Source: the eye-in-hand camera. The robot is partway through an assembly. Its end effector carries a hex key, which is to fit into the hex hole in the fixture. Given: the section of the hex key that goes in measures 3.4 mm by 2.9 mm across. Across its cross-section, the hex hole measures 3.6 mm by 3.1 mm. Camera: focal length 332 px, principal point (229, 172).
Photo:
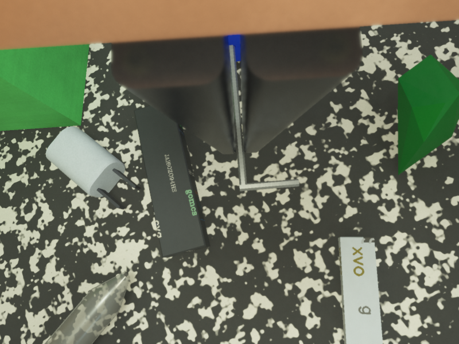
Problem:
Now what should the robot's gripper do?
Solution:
Twist the hex key 6.9 degrees anticlockwise, as seen from its back end. Move the hex key 0.5 mm to the right and 3.6 mm away from the viewer. Then guide it straight in.
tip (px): (231, 46)
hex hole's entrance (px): (232, 46)
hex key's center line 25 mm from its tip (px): (235, 93)
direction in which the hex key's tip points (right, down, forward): [-0.08, -0.97, 0.21]
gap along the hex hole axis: 2.3 mm
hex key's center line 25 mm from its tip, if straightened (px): (234, 93)
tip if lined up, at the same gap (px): (232, 50)
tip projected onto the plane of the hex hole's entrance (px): (230, 42)
